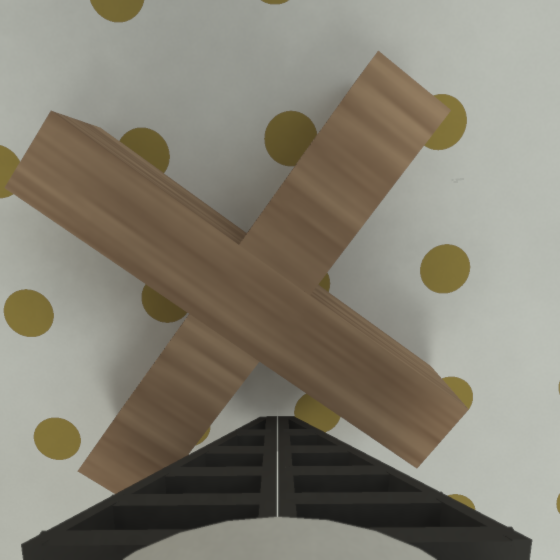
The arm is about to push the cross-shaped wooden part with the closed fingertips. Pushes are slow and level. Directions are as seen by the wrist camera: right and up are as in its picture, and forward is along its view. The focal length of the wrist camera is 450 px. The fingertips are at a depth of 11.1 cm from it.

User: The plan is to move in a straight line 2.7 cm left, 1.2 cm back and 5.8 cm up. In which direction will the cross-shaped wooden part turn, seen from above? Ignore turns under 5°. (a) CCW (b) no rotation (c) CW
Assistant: c

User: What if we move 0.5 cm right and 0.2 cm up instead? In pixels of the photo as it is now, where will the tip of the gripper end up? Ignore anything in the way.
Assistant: [298, 441]
